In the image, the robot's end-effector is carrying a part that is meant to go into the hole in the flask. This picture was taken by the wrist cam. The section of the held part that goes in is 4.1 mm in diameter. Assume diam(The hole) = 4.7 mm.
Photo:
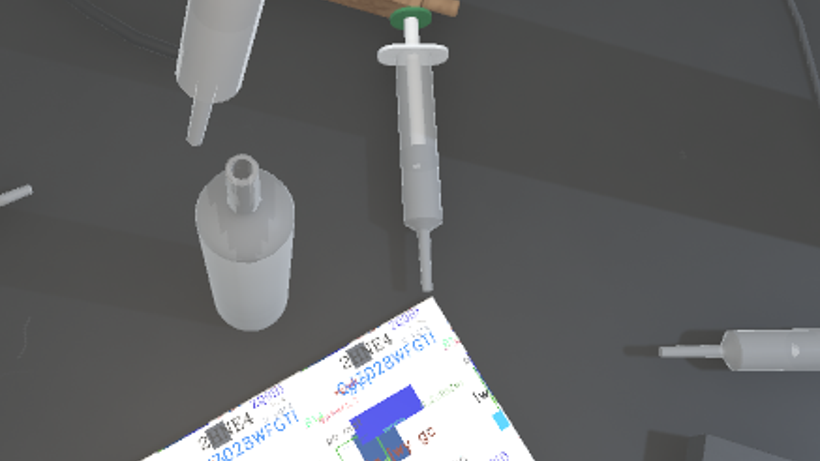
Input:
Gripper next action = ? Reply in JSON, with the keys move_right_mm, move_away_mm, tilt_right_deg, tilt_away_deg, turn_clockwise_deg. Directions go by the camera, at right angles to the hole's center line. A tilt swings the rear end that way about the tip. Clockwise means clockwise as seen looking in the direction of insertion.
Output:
{"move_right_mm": 9.1, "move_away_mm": -5.2, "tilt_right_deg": -12, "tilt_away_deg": -9, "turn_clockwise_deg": 0}
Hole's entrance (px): x=241, y=169
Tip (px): x=194, y=139
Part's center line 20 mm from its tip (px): x=207, y=84
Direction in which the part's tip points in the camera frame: [-0.18, 0.54, 0.82]
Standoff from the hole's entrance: 0.75 cm
